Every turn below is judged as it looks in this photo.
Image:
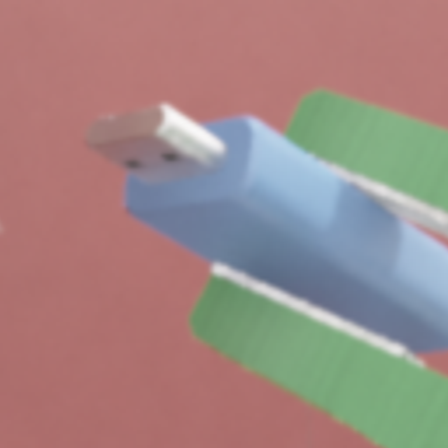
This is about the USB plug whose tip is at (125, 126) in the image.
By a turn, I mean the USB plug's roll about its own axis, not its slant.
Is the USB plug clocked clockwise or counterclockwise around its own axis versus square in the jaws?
Counterclockwise
